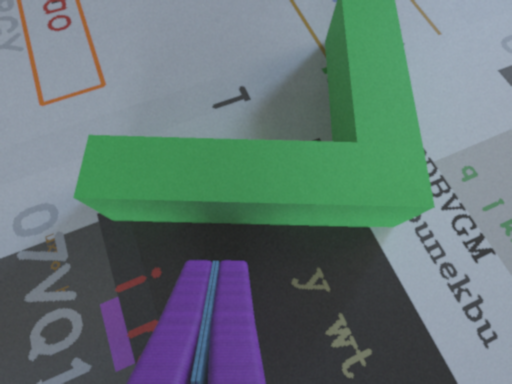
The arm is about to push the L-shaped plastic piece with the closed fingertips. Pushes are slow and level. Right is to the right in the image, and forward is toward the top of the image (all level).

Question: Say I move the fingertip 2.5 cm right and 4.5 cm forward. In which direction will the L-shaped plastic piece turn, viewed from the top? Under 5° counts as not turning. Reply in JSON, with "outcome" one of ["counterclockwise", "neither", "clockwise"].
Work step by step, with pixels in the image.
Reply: The push goes from (217, 291) to (292, 161).
In the image, it goes mostly up.
The center of mass is at (302, 140).
The push's line passes through the center of mass.
Pushing up, through the center of mass, slides it with almost no turn.
Answer: {"outcome": "neither"}

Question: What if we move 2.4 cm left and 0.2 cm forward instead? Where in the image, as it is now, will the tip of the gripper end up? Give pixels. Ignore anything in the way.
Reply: (140, 284)

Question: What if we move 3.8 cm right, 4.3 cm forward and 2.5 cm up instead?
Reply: (349, 129)
